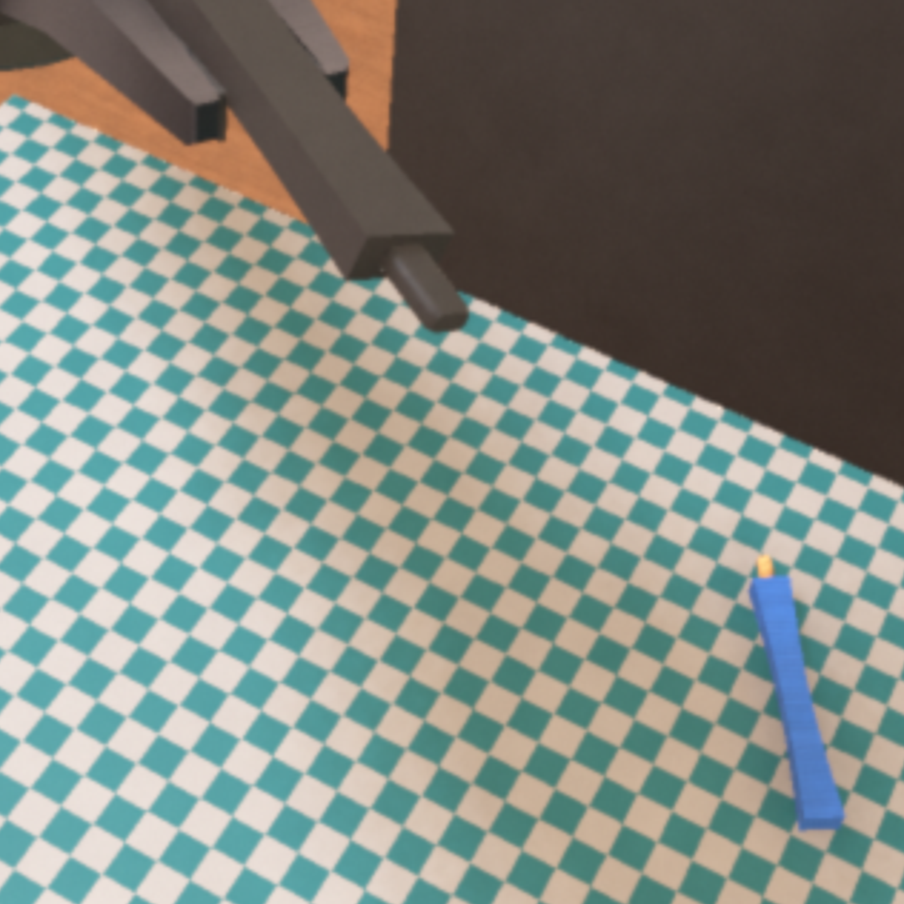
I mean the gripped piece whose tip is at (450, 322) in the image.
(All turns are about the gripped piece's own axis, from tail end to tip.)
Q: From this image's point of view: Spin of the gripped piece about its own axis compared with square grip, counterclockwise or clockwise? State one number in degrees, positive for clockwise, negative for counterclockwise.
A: 17
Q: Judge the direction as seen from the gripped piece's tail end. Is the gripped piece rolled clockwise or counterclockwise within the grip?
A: counterclockwise
